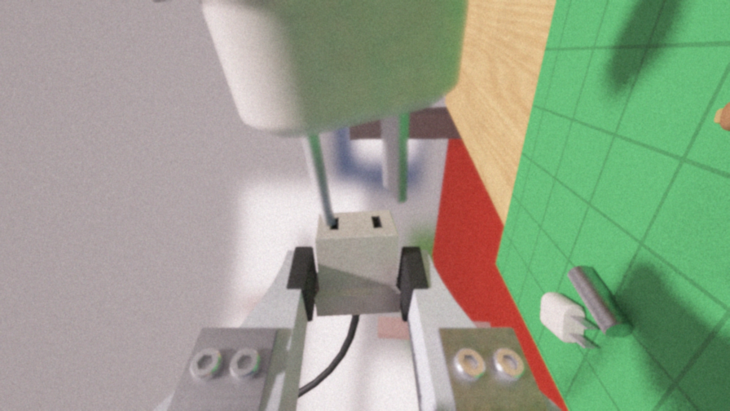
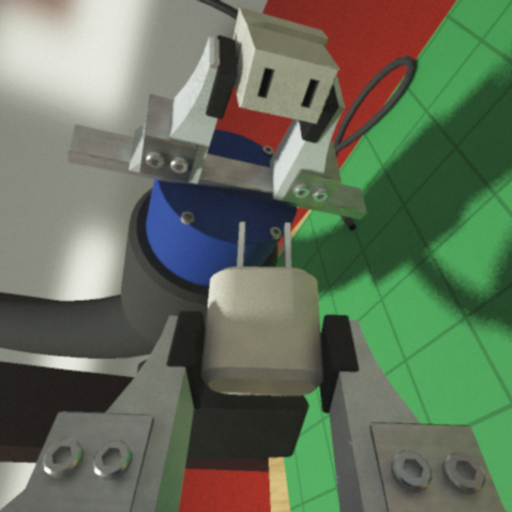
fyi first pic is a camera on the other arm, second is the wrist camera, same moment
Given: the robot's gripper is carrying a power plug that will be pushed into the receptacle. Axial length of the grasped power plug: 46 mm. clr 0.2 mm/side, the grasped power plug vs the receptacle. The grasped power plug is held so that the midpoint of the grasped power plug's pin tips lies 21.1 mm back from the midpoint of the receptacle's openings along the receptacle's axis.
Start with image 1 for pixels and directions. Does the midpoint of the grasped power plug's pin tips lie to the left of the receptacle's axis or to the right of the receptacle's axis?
Right
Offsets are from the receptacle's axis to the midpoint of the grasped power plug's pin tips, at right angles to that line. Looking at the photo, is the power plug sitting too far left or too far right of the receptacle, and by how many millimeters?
Too far right, 1.3 mm
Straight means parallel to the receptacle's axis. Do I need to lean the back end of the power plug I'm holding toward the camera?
No.
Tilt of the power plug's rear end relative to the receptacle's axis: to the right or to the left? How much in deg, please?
Left, 4 degrees
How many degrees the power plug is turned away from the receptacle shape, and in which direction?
16° counterclockwise
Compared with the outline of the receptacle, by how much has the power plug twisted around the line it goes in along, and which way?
Anticlockwise, 16°.
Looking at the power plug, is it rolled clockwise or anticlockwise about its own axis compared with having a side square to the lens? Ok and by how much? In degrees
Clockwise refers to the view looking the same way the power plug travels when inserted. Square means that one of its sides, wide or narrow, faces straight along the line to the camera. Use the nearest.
Anticlockwise, 17 degrees
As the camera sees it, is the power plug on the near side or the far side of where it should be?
the near side
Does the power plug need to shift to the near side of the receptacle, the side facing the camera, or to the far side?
far
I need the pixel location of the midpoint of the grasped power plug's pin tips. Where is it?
[361, 204]
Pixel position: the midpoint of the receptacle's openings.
[355, 222]
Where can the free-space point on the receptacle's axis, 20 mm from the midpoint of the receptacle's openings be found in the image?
[354, 158]
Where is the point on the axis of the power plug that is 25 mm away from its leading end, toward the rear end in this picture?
[344, 39]
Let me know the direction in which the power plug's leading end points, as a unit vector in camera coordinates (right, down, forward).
[0.09, 0.77, 0.64]
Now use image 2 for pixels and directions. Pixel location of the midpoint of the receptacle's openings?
[288, 88]
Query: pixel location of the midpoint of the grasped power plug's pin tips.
[264, 228]
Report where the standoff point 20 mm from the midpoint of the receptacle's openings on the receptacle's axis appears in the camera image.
[303, 124]
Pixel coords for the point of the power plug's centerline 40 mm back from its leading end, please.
[262, 363]
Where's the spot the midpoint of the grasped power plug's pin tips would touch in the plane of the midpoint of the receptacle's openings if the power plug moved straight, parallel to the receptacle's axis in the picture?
[256, 185]
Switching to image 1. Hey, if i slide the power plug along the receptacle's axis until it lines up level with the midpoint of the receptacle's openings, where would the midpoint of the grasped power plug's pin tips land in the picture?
[362, 297]
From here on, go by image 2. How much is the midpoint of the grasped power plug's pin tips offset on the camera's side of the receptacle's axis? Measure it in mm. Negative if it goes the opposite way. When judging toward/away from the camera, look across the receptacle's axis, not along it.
-26.6
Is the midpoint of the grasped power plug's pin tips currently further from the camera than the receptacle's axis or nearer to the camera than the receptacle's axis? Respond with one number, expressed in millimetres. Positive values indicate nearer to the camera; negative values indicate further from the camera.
-26.6
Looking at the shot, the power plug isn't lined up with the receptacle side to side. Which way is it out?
Left
